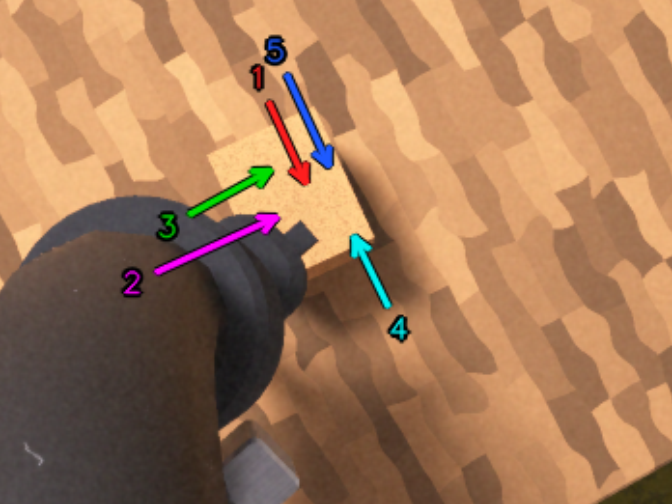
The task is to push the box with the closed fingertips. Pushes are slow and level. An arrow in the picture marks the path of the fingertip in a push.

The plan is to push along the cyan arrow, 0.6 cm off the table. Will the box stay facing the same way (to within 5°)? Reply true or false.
false
